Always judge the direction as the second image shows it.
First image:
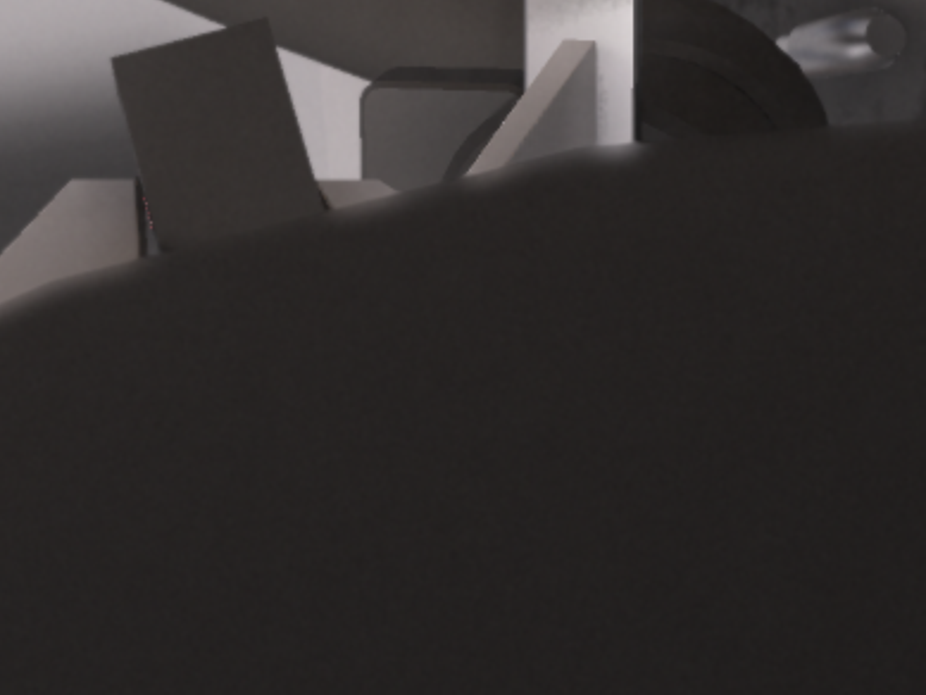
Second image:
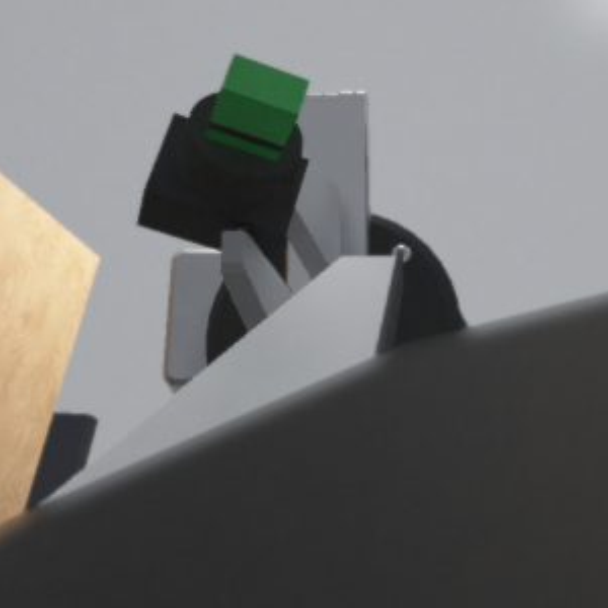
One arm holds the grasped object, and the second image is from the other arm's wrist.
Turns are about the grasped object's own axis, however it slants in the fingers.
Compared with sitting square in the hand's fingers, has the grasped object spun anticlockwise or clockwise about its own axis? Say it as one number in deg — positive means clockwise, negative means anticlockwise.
+14.5
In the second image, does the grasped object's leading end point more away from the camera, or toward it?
toward
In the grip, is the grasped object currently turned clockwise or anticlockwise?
clockwise
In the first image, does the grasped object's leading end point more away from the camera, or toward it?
away
